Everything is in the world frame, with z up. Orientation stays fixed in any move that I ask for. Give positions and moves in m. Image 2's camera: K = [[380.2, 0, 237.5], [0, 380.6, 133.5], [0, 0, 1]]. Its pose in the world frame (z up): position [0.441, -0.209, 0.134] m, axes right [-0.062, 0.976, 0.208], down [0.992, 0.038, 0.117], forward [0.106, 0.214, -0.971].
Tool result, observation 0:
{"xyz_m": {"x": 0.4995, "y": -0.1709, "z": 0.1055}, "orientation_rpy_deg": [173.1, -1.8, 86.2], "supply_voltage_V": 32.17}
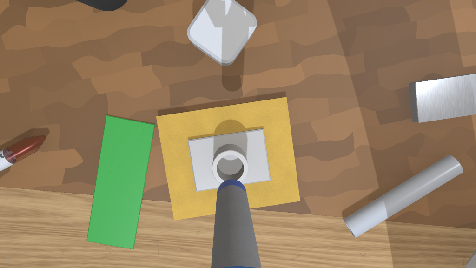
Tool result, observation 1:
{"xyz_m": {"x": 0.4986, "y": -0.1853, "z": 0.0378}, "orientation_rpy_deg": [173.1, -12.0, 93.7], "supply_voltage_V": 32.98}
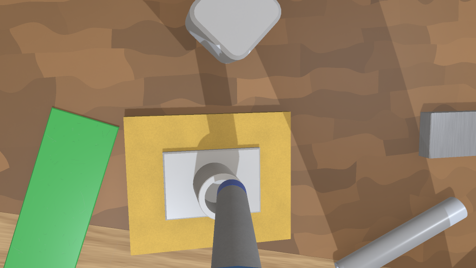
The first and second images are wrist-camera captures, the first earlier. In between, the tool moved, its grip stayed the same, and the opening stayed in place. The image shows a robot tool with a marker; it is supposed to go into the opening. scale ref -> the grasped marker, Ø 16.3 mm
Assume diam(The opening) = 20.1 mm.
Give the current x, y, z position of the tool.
{"x": 0.4986, "y": -0.1853, "z": 0.0378}
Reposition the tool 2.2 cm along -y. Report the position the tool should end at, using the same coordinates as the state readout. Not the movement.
{"x": 0.4986, "y": -0.2073, "z": 0.0378}
